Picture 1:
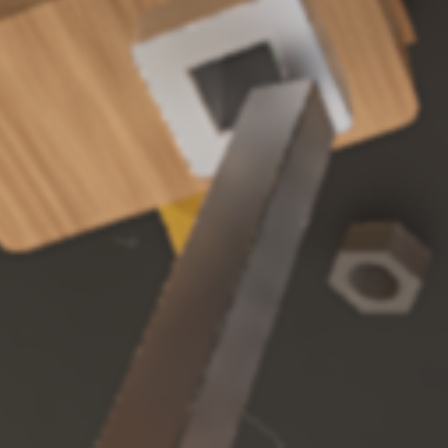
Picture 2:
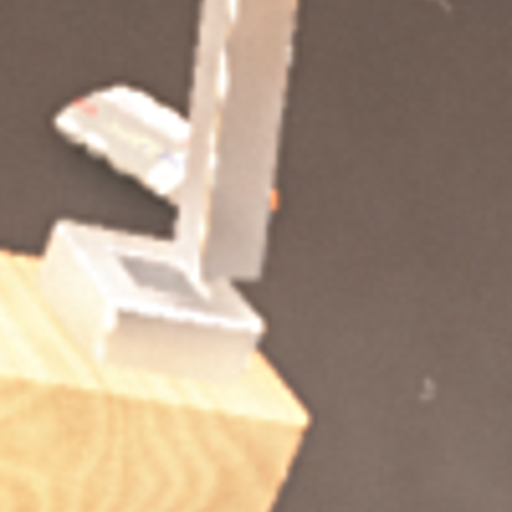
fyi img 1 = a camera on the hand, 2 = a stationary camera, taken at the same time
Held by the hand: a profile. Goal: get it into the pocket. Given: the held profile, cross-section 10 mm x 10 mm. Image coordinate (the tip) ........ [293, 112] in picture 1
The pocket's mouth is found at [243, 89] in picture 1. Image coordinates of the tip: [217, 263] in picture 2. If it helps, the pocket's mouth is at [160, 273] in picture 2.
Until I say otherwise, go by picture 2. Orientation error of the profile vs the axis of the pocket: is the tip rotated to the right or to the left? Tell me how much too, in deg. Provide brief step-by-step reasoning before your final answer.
Tip at [217, 263]
30 mm back along its center line: [241, 70]
If it were straight, that would be at [294, 76]
The difference has a component of 51.6 px to the left
At about 7.22 px/mm, that's 51.6 / 7.22 = 7.1 mm
Its tail end leans asin(7.1 / 30) = 14° that way, so its tip points to the right
So: right, 14°

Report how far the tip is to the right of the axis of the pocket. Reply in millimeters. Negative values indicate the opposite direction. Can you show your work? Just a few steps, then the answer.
Tip at [217, 263], pocket at [160, 273]
Gap along the axis ≈ 4.7 mm
Pushed straight in, it lands at [205, 292]
Its miss has a component of 48.7 px to the right
Scale that way ≈ 7.0 px/mm
Offset = 48.7 / 7.0 = 7.0 mm
So: 7.0

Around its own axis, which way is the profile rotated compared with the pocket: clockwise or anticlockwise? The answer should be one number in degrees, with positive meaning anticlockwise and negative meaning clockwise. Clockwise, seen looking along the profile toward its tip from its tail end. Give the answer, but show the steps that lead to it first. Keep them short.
Across its tip, its midline runs from [184, 265] to [250, 261]
Matched to the pocket, that would run from [184, 266] to [249, 260]
So it's rolled about 2° clockwise
So: -2

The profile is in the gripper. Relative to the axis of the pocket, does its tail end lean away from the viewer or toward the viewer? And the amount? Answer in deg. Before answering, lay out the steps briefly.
If it were straight, the profile would be seen about 70° from end-on
It's seen about 64° from end-on
Its tail end leans 70 - 64 = 6° toward the viewer, so its tip points away from the viewer
So: toward, 6°

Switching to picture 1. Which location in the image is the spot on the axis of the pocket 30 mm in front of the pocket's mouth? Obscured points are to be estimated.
[243, 216]

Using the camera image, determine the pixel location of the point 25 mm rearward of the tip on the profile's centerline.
[248, 230]

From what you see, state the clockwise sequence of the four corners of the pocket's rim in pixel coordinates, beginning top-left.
[188, 70], [267, 42], [297, 108], [221, 134]

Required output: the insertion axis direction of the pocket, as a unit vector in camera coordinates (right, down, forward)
[0.11, -0.61, 0.79]

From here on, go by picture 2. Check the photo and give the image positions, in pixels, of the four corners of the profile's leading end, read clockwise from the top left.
[172, 249], [237, 245], [262, 277], [196, 281]

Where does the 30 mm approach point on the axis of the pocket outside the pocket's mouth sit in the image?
[236, 87]

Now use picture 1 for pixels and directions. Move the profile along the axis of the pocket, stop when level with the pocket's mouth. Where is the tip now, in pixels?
[292, 94]
